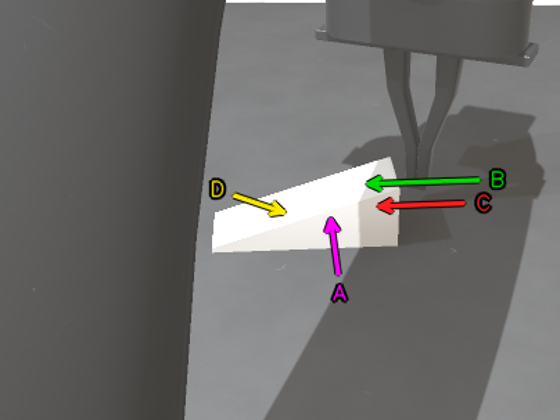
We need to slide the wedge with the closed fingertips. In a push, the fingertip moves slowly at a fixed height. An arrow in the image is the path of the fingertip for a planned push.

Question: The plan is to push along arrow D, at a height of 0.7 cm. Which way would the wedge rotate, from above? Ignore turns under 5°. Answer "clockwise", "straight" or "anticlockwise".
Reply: anticlockwise
